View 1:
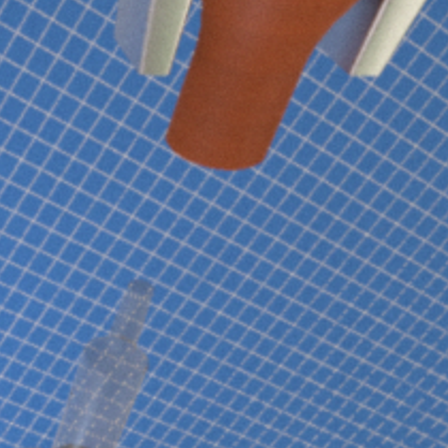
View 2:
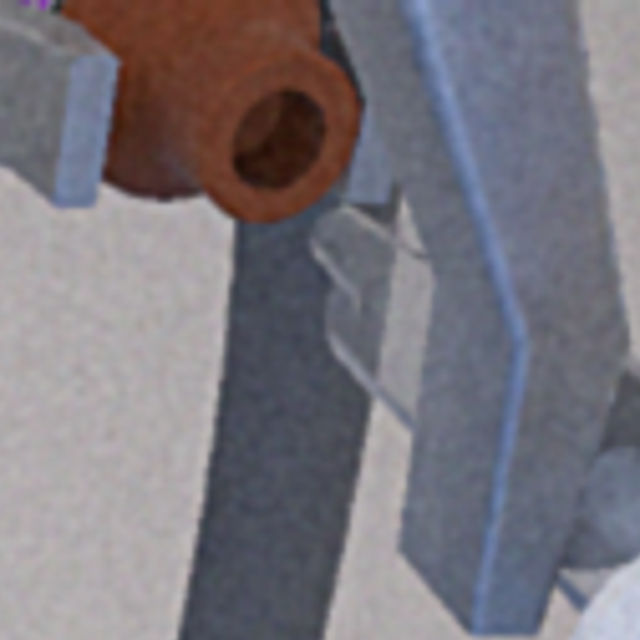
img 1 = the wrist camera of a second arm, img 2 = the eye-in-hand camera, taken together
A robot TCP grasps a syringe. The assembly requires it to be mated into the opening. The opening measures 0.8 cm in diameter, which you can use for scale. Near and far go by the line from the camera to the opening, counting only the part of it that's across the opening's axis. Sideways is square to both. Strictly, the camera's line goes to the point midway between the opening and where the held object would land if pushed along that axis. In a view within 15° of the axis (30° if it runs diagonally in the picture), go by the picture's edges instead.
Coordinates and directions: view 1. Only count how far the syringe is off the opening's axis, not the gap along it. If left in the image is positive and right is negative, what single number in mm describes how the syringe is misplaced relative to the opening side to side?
+2.7 mm
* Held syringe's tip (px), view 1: x=141, y=286
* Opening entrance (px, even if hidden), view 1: x=213, y=147
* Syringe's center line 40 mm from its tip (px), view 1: x=83, y=445
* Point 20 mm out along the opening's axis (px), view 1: x=171, y=259
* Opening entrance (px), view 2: x=278, y=141
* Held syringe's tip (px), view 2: x=337, y=234
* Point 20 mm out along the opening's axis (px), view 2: x=350, y=202
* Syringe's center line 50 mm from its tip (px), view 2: x=604, y=475
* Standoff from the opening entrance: 26.2 mm
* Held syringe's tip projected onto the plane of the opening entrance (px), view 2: x=245, y=150
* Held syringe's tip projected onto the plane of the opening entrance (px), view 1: x=193, y=144
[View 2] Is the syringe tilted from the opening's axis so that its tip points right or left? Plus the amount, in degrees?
0 degrees
